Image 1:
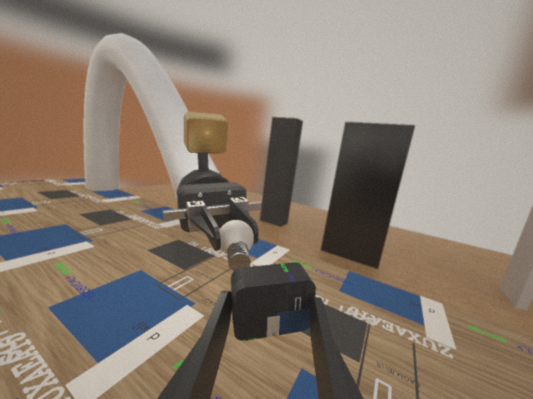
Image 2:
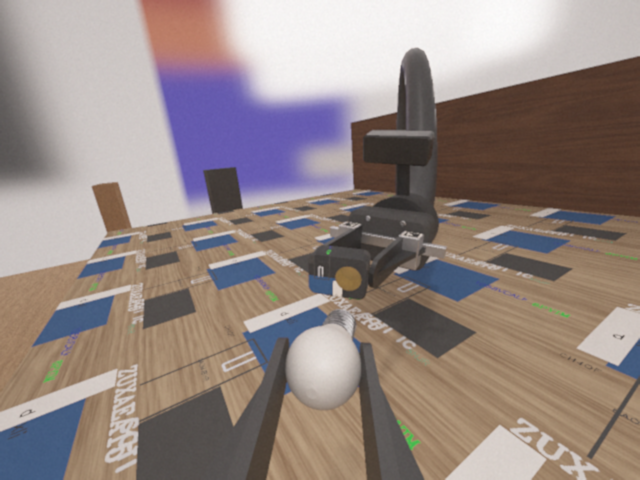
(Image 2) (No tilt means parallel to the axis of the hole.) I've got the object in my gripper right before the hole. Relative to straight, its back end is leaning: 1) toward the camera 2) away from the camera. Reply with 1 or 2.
1

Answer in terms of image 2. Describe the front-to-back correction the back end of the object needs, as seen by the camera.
Leaning away from the camera

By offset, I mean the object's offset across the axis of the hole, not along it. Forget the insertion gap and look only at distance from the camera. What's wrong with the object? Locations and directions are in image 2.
Too far from the camera.

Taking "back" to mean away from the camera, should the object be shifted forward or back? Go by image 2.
forward

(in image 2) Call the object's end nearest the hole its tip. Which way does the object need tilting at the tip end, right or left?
Left

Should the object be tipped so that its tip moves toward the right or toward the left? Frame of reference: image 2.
Its tip should move toward the left.

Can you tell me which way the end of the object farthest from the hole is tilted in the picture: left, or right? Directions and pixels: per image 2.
Left

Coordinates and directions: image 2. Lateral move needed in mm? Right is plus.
-5.2 mm
